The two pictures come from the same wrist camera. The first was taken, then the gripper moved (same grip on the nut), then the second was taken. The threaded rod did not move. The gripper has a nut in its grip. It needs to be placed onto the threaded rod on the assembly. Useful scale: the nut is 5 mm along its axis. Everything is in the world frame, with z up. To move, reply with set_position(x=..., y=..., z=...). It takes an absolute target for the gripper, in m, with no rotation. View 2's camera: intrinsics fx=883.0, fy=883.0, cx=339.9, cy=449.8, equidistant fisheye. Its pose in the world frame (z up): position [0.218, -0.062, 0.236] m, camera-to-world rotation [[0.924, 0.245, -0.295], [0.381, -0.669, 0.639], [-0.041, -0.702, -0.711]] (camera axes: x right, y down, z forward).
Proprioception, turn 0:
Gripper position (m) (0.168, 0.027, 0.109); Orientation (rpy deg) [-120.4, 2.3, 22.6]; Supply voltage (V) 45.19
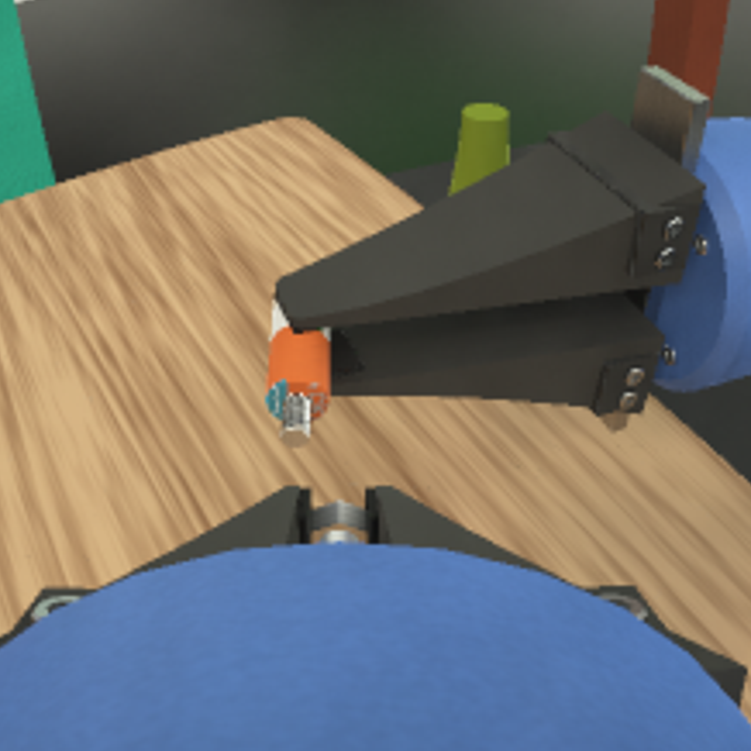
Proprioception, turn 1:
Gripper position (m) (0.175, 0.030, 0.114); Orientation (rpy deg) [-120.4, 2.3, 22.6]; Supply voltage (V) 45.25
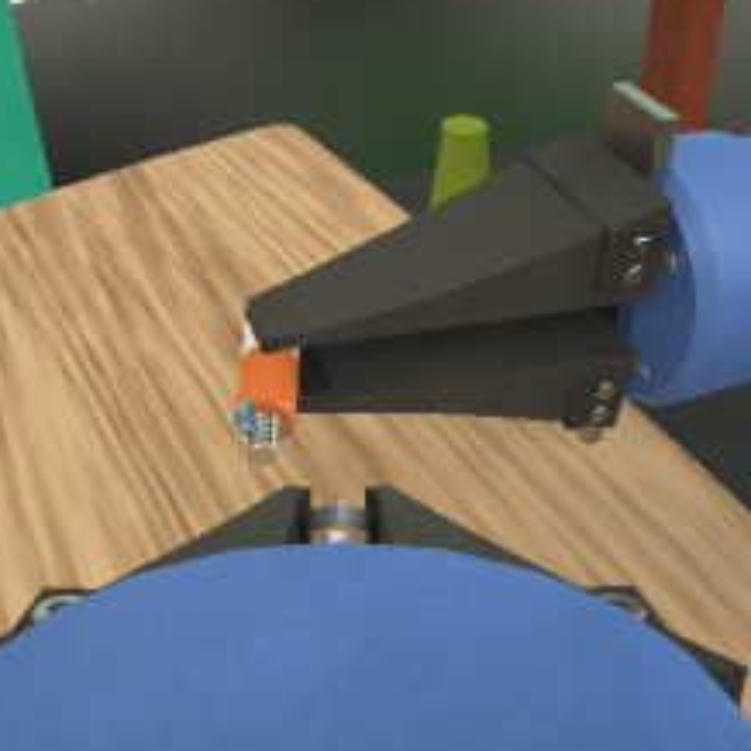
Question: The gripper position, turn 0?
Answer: (0.168, 0.027, 0.109)
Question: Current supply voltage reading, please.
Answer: 45.25 V
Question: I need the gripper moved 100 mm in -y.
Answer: set_position(x=0.175, y=-0.070, z=0.114)
